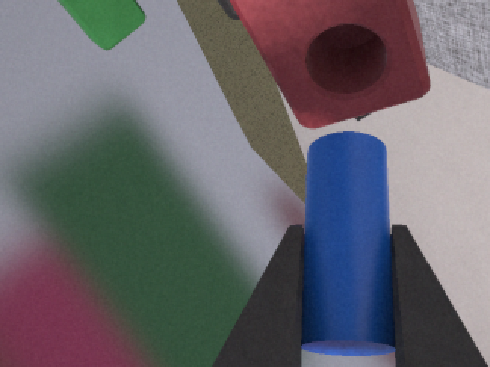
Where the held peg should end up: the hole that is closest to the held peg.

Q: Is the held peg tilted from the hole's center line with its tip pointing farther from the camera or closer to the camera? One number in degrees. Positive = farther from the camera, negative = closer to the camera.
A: -14

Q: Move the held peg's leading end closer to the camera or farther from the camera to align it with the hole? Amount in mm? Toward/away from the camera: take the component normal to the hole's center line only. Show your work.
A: Tip at (346, 153), hole at (346, 64)
Gap along the axis ≈ 25.0 mm
Pushed straight in, it lands at (346, 95)
Its miss has a component of 31.4 px farther from the camera
Scale that way ≈ 2.8 px/mm
Offset = 31.4 / 2.8 = 11.2 mm
=> 11.2 mm closer

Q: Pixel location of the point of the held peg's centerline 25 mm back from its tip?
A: (347, 238)

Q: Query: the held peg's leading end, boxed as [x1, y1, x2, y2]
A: [307, 131, 386, 172]

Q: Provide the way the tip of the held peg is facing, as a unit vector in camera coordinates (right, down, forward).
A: [0.05, -0.91, 0.42]

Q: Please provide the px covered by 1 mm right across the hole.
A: 3.5

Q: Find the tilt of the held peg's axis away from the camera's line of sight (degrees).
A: 59

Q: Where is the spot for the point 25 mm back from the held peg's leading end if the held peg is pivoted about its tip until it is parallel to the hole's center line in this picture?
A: (347, 226)

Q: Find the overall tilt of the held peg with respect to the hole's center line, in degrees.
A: 14
